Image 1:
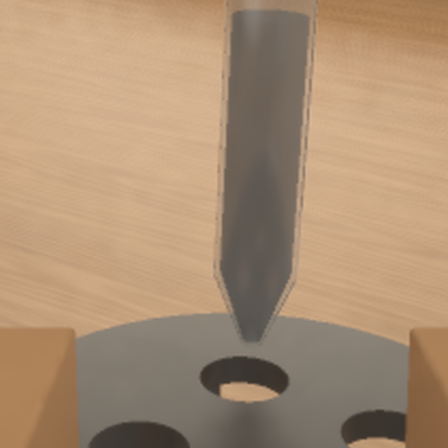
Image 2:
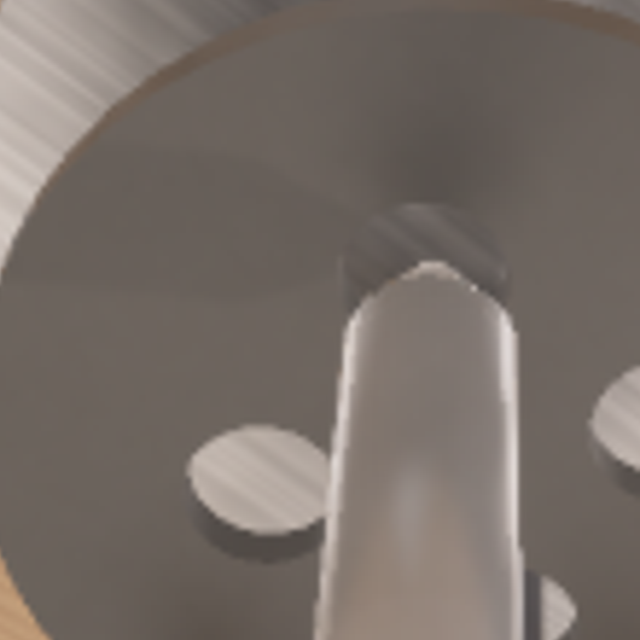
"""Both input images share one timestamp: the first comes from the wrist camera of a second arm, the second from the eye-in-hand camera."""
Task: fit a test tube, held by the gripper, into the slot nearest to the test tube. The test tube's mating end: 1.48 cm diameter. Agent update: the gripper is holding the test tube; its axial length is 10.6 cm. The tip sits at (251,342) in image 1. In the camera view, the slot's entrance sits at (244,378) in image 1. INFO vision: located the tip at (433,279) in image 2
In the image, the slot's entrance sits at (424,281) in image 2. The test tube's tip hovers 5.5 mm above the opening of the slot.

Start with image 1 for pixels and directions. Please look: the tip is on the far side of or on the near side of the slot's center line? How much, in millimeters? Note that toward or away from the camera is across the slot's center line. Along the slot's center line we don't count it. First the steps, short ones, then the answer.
Image 1: tip at (251,342), slot at (244,378)
Image 2: tip at (433,279), slot at (424,281)
Let g be the gap along the axis, d the offset away from image 1's camera, and s the offset to the right in image 1
s ≈ 0.9 mm
In image 1 it looks 6.3 mm out along the axis: 0.87 g + 0.49 d = 6.3
In image 2 it looks -0.2 mm out along the axis: 0.46 g - 0.89 d - 0.03 s = -0.2
Solving: g = 5.5 mm, d = 3.0 mm
Final answer: Far side, 3.0 mm
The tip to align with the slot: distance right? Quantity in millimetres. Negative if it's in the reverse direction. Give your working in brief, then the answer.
Tip at (251,342), slot at (244,378)
Gap along the axis ≈ 5.5 mm
Pushed straight in, it lands at (249,369)
Its miss has a component of 4.8 px right
Scale that way ≈ 5.57 px/mm
Offset = 4.8 / 5.57 = 0.9 mm
Final answer: -0.9
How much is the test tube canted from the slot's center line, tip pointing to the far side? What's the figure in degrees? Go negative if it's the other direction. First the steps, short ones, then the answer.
If it were straight, the test tube would be seen about 62° from end-on
It's seen about 62° from end-on
Its back end leans 62 - 62 = 0°
Final answer: 0
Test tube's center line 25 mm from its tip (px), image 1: (259,212)
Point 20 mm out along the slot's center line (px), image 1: (250,275)
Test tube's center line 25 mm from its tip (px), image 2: (427,421)
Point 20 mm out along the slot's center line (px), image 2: (419,389)
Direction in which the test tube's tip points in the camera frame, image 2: [0.02, -0.60, 0.80]
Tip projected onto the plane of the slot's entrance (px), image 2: (434,251)
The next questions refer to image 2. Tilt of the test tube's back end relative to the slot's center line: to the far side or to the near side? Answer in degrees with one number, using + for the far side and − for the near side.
0
